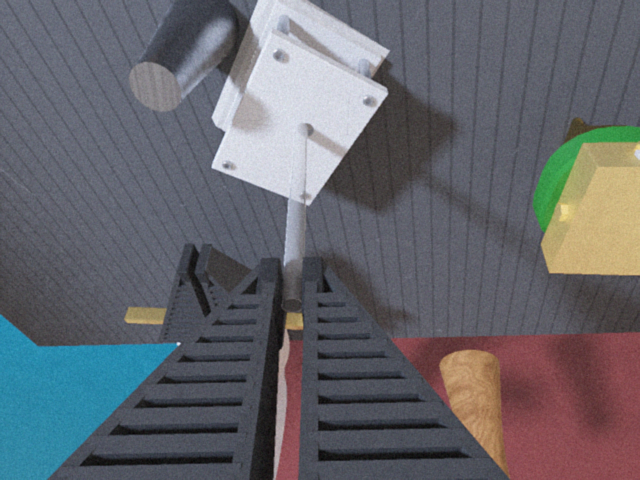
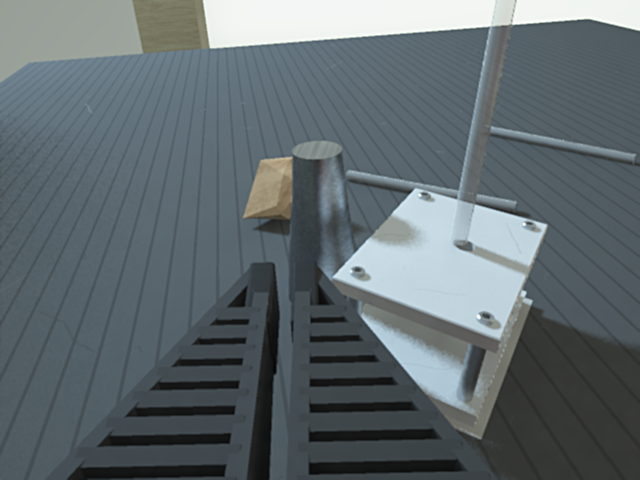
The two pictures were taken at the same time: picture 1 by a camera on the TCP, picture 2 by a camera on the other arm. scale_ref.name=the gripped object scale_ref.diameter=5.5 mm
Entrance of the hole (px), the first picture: (306, 129)
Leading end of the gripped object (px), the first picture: (300, 128)
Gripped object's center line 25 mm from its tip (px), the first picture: (299, 159)
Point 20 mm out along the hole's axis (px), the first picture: (304, 159)
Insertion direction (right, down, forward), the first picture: [0.01, -0.74, 0.67]
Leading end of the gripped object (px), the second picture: (458, 241)
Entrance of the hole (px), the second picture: (465, 245)
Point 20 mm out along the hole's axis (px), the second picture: (477, 190)
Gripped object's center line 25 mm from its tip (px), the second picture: (473, 167)
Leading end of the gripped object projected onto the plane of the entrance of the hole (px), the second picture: (458, 243)
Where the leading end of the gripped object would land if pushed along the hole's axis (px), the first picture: (300, 127)

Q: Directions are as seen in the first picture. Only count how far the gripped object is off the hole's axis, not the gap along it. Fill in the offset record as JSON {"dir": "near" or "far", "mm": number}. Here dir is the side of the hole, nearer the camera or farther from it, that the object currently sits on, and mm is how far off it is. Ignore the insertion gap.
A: {"dir": "near", "mm": 1.1}

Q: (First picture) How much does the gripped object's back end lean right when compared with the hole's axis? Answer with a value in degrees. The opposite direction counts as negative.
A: 1

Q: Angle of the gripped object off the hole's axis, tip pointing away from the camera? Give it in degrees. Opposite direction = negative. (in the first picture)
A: 7

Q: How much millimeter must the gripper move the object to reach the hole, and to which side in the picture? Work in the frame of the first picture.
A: 2.3 mm to the right

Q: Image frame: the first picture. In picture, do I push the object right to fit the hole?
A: Yes
